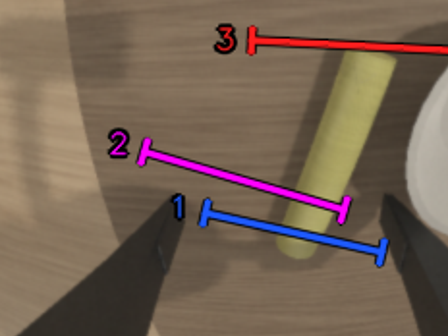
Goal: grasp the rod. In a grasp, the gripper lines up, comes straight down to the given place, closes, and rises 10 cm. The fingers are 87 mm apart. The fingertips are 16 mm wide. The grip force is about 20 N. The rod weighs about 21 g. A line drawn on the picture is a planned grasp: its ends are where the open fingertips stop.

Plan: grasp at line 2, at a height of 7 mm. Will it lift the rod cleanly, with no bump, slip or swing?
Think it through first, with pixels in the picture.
Open fingertips: (144, 151) and (344, 209)
Way in: clear.
The fingers overlap it by 11 mm from their tips.
Width at the pads: 22 mm
Once gripped, the pads press on it head-on.
Weight: about 21 g
Center of mass: (330, 162), 22 mm horizontally from the middle of where it's gripped
The pads can hold that.
Answer: Yes.
